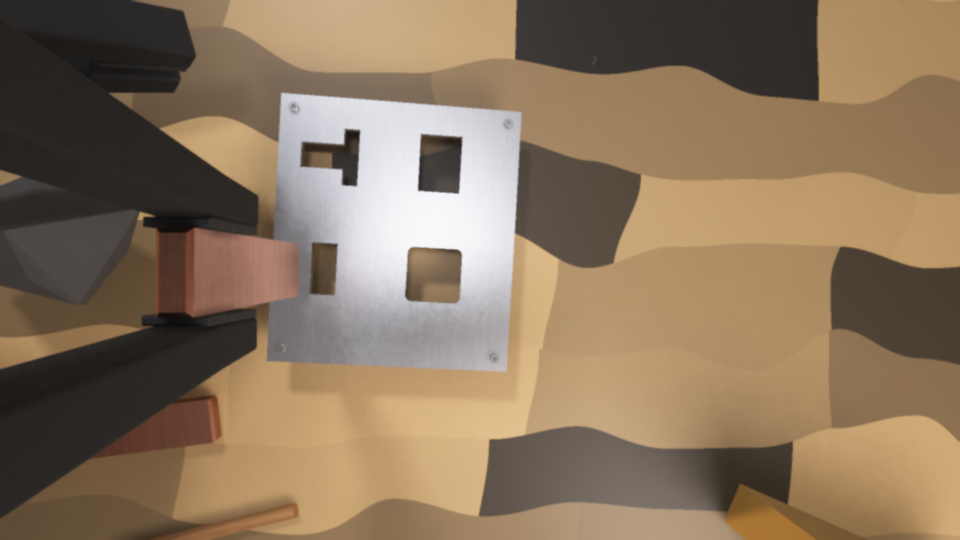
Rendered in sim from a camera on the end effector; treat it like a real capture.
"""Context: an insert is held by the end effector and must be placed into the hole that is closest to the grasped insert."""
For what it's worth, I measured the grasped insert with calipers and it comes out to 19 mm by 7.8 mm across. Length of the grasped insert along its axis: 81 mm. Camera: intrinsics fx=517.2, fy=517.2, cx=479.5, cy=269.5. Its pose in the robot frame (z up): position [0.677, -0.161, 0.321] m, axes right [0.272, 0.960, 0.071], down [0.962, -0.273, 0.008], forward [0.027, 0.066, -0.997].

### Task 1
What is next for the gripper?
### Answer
Twist the insert 3 deg clockwise, as seen from its rear end. Shift the insert 6.8 mm right. Then push it straight in.
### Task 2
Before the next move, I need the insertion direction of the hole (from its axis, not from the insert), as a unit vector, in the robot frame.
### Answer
[0.00, 0.00, -1.00]
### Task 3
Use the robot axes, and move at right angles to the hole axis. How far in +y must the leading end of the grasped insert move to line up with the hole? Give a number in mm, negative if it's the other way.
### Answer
6.6
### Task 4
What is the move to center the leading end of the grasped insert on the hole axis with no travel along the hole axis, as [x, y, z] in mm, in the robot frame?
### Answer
[1.7, 6.6, 0.0]
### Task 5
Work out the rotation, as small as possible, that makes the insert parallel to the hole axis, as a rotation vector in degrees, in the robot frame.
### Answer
[0, 0, 0]
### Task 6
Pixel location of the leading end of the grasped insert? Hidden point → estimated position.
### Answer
(288, 269)
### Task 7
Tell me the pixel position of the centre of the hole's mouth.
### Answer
(323, 268)
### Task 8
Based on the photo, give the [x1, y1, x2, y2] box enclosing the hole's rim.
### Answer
[309, 242, 337, 295]
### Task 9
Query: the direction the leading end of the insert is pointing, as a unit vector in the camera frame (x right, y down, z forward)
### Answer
[-0.07, -0.01, 1.00]
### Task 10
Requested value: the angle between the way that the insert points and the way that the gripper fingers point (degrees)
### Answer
4 deg
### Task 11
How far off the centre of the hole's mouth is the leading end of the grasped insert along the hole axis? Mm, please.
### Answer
Can't tell exactly from nearly end-on: probably 14 to 38 mm. A side view would help.
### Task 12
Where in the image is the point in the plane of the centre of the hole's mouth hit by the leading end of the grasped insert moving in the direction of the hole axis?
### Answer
(306, 269)
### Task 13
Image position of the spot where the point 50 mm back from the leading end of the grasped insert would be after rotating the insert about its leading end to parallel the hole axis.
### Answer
(232, 271)
